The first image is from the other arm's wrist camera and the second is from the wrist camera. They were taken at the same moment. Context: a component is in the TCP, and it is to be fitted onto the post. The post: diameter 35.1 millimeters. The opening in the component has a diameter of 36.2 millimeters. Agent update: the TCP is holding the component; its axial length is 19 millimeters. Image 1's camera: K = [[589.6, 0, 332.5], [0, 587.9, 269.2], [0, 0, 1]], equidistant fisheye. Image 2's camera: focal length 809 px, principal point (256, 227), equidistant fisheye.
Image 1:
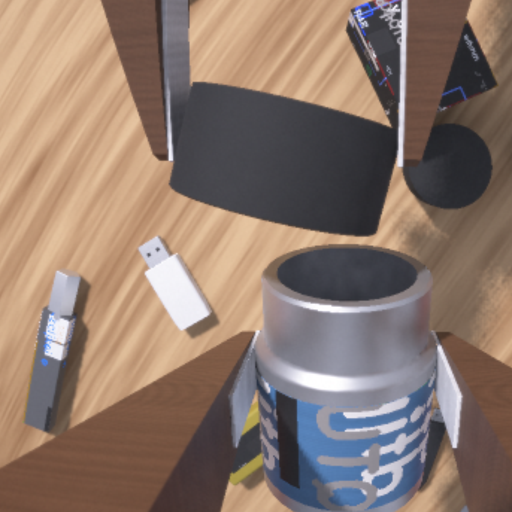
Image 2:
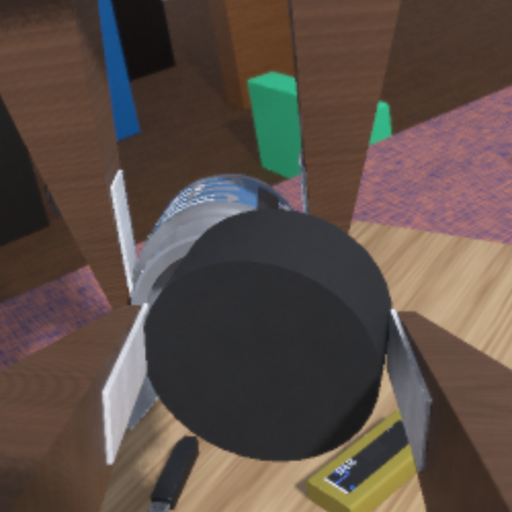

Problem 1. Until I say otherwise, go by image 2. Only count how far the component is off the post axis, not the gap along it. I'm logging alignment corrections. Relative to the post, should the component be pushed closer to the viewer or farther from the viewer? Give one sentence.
It should be pushed farther from the viewer.
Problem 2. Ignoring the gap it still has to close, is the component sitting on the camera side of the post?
Yes
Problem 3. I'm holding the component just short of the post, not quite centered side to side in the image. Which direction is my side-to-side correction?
Leftward.
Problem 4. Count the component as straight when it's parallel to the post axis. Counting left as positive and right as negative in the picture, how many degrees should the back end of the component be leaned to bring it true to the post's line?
-11°
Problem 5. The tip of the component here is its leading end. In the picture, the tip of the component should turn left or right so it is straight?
left
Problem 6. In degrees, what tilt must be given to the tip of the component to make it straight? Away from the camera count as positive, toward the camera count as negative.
+13°
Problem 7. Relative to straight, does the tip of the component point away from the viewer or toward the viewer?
toward
